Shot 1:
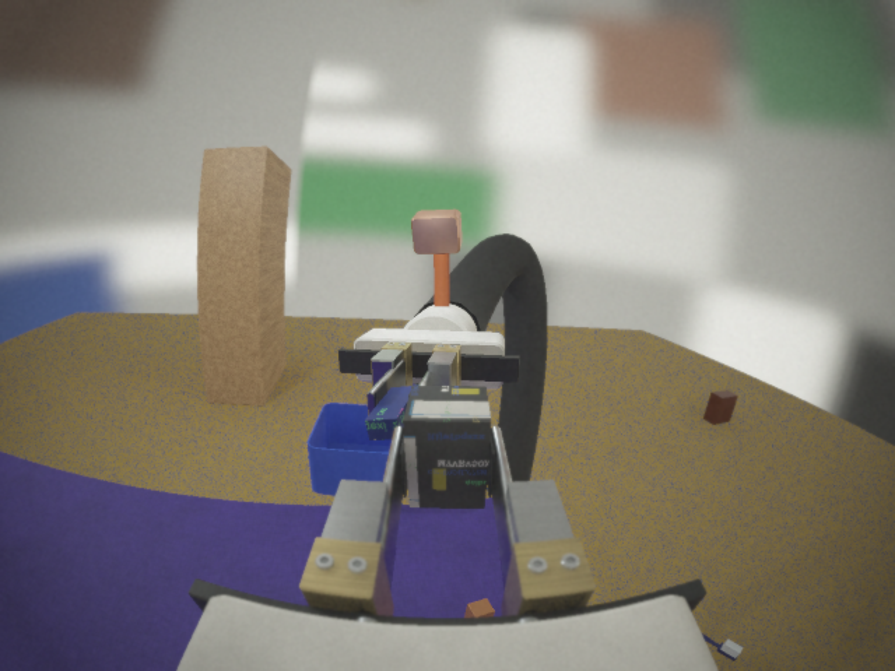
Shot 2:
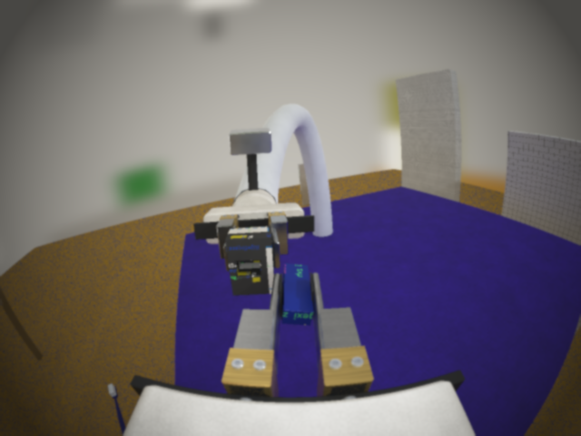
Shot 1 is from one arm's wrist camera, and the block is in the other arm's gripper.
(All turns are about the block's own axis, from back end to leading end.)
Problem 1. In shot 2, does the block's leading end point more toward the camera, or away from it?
away
